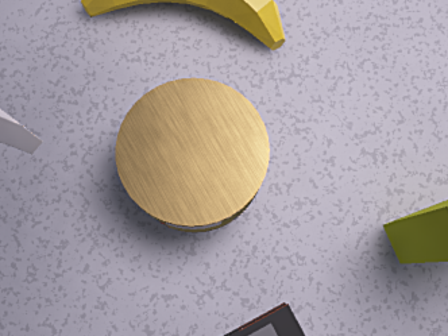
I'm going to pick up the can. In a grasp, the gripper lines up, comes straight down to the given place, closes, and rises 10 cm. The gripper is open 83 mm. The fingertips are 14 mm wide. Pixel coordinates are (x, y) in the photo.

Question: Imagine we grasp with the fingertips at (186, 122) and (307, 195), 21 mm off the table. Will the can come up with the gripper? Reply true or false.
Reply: false
